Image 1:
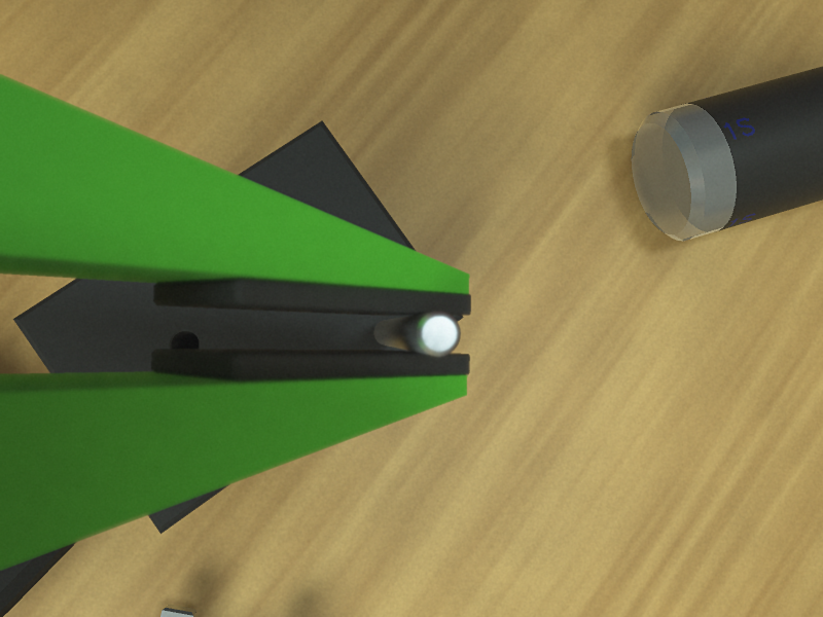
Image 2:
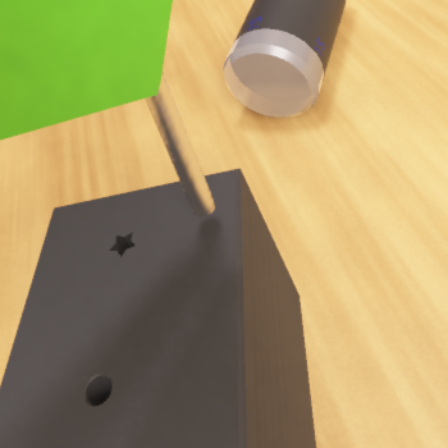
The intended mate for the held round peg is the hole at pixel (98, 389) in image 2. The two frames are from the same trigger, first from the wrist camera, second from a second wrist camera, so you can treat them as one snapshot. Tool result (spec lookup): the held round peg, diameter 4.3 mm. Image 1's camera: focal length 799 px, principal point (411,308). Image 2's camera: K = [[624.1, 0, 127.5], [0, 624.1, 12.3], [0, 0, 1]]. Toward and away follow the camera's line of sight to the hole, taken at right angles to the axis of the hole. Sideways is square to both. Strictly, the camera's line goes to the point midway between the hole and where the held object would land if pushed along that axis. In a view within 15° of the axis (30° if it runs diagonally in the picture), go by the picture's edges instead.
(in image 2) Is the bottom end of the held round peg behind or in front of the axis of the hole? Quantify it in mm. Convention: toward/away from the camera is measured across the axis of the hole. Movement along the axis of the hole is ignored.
14.1 mm behind

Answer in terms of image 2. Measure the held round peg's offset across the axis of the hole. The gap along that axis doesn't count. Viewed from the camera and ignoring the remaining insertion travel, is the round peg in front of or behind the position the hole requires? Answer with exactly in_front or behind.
behind

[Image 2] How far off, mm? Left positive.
-30.8 mm

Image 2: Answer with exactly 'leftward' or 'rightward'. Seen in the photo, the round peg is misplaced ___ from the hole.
rightward

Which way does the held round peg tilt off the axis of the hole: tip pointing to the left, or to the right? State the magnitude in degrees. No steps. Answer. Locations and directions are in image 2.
3 deg left

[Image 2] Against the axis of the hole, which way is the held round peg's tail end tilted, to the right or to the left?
right

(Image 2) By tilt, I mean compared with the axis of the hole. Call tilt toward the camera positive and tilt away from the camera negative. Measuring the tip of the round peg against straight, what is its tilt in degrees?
-5°

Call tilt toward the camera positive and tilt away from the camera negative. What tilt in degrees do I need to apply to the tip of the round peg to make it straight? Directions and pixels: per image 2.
+5°

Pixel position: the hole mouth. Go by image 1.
(184,344)

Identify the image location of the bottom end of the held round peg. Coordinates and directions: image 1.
(386,332)

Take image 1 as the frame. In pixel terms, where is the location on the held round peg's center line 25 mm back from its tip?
(402,333)

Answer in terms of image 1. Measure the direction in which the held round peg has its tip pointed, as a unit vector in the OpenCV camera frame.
[-0.12, 0.03, 0.99]

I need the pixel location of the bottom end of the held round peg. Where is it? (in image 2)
(204,208)

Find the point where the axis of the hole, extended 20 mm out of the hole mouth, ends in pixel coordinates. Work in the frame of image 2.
(38,312)

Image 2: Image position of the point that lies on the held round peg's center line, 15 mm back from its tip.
(181,152)

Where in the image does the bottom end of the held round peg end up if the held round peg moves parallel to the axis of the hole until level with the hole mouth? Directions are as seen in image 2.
(211,222)

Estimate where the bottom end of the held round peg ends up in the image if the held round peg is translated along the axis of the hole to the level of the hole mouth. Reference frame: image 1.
(384,334)

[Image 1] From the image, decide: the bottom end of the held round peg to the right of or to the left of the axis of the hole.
right

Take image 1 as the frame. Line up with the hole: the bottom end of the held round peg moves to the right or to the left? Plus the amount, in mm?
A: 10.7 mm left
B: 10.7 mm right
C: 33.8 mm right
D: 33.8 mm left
D
